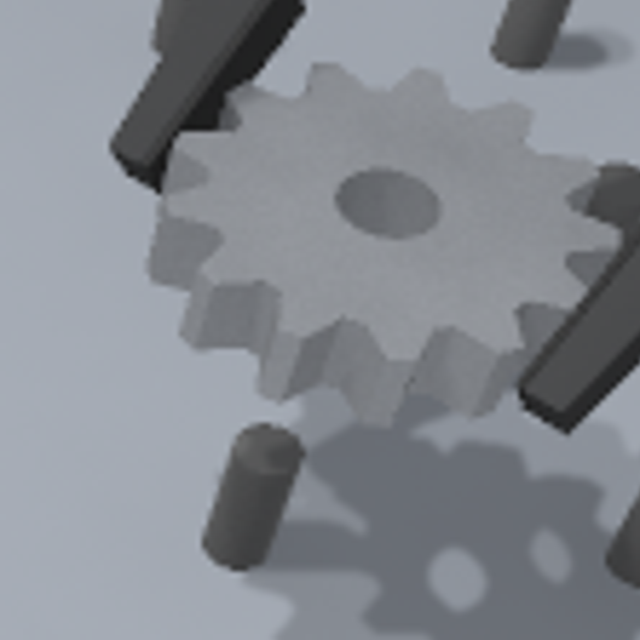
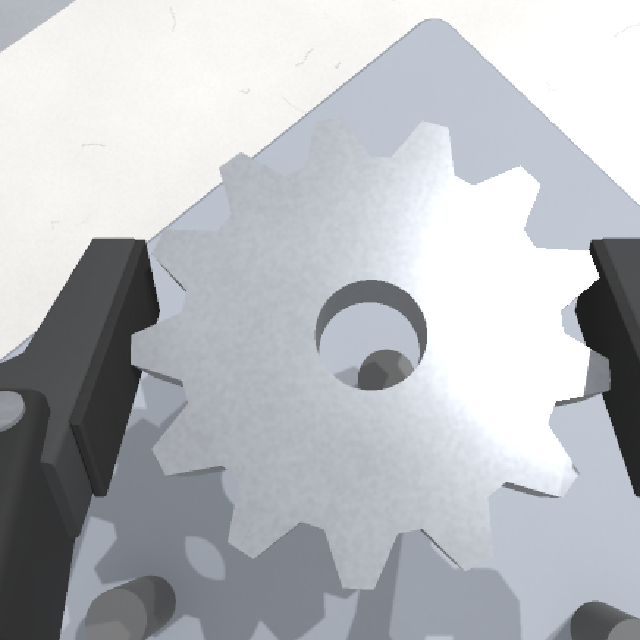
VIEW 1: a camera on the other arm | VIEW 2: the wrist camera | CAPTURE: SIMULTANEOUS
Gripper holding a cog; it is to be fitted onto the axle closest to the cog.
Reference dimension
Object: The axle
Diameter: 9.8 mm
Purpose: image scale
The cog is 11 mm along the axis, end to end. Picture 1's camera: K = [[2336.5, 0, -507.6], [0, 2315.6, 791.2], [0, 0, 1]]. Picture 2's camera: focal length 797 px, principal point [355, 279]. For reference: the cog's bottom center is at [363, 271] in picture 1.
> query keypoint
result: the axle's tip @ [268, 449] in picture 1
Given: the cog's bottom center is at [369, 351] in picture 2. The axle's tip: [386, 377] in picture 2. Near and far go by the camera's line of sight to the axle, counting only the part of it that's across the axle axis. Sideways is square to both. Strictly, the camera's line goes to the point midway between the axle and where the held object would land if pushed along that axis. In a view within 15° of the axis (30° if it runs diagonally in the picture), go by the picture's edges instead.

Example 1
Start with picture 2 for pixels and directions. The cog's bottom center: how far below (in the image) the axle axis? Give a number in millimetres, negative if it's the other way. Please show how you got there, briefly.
Bottom at [369, 351], axle at [386, 377]
Gap along the axis ≈ 35.2 mm
Pushed straight on, it lands at [365, 386]
Its miss has a component of 8.5 px toward the bottom of the picture
Scale that way ≈ 5.87 px/mm
Offset = 8.5 / 5.87 = 1.4 mm
So: 1.4
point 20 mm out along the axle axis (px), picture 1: [304, 347]
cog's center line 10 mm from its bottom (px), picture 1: [385, 211]
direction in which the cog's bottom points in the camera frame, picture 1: [0.04, 0.56, 0.83]
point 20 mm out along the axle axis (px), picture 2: [392, 358]
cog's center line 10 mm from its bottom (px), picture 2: [370, 336]
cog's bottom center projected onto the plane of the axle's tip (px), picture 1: [296, 457]
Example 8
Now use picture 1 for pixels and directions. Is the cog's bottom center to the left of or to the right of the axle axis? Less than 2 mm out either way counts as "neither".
right
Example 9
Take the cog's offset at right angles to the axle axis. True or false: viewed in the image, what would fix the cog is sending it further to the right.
False
